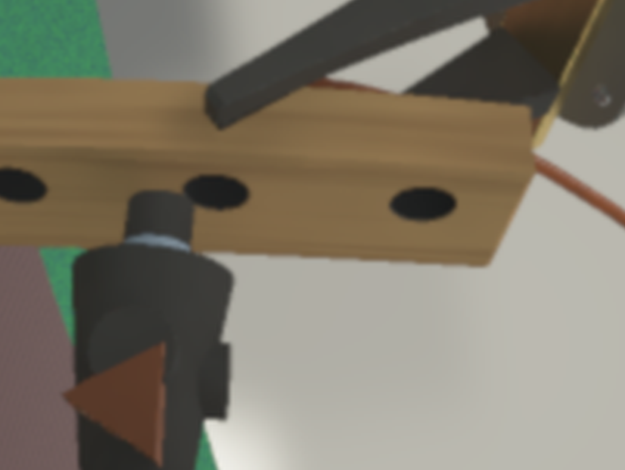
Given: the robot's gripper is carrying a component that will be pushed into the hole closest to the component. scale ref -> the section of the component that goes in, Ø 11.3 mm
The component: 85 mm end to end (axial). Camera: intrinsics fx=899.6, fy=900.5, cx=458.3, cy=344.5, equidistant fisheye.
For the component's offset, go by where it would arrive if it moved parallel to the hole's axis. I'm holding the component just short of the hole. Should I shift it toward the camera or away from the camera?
I should shift it away from the camera.
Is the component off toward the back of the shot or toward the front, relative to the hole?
Toward the front
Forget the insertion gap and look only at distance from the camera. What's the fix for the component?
Move it away from the camera.
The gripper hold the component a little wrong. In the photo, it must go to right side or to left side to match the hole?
Right side
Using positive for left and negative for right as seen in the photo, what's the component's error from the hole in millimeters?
+9.0 mm
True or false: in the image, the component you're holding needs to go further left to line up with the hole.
False
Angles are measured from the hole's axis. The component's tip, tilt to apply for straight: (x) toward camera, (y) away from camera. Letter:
y
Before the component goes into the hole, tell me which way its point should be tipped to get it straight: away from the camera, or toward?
Away
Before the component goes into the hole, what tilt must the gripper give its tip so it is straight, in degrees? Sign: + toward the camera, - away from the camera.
-7°
